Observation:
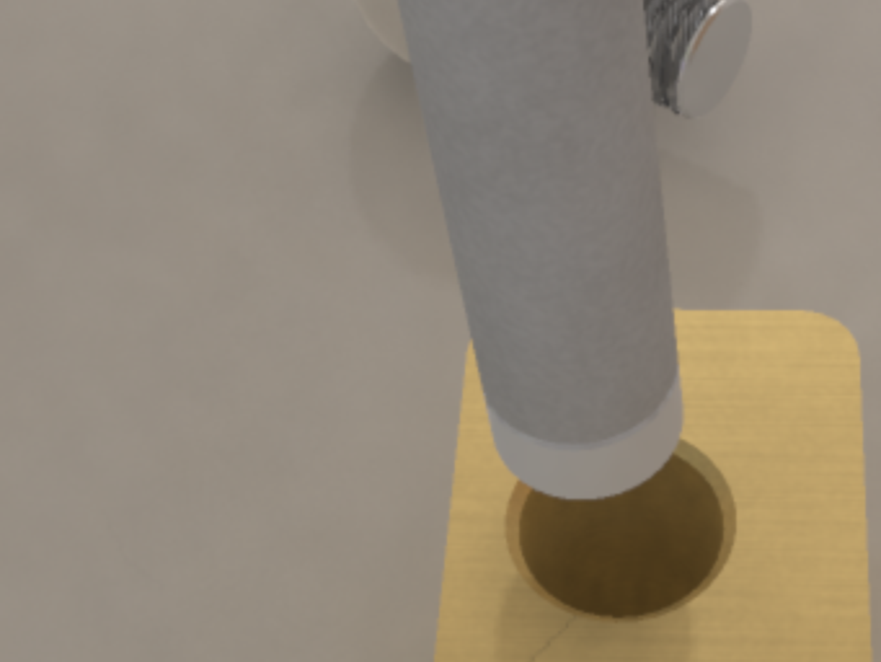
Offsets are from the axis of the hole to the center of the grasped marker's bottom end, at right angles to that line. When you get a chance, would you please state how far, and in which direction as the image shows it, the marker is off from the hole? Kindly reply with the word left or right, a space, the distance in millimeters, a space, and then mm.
left 2.3 mm
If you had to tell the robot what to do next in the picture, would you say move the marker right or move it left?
I'd say move it right.
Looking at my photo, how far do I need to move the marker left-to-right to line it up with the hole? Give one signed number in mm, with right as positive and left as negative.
+2.3 mm
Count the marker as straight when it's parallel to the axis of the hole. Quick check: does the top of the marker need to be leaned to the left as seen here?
No.
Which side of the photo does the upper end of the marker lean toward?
The left.
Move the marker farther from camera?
No
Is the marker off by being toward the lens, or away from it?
Away from the lens, 3.2 mm.
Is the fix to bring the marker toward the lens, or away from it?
Toward the lens, 3.2 mm.
